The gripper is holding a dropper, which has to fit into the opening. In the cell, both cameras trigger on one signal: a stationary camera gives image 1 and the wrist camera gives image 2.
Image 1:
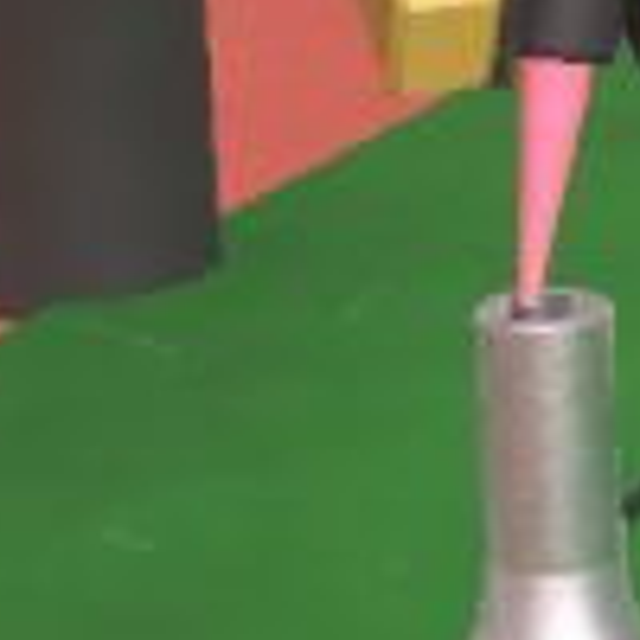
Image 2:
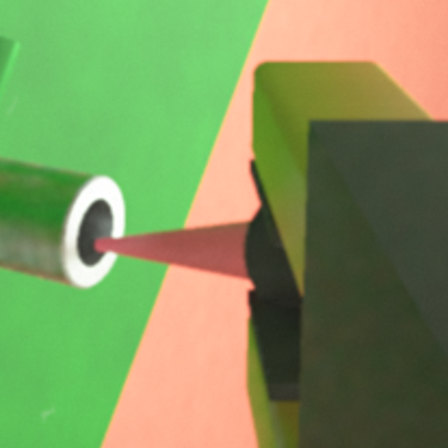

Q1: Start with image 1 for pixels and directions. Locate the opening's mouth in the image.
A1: (542, 306)

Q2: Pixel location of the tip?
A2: (527, 306)

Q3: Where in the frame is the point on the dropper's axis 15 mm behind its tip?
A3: (545, 161)

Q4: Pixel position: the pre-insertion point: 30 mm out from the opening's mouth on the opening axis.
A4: (529, 23)

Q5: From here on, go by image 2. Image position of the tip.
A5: (99, 244)

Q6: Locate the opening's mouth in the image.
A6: (95, 232)

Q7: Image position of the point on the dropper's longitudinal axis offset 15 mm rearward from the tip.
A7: (193, 248)

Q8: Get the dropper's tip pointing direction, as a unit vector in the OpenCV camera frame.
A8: [-0.77, 0.09, 0.63]

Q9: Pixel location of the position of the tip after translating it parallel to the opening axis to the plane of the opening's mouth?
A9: (96, 244)

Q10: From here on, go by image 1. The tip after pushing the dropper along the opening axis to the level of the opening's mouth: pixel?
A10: (528, 309)

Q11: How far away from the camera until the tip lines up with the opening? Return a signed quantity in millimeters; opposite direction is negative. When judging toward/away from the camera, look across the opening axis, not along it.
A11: 1

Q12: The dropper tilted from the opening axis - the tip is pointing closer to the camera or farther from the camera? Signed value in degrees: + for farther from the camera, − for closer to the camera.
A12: -11

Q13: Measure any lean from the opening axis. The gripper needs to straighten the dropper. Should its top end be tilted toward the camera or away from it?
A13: toward

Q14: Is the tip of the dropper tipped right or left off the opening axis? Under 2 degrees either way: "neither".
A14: Left

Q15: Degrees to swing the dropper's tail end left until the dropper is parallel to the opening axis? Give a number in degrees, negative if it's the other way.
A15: 10
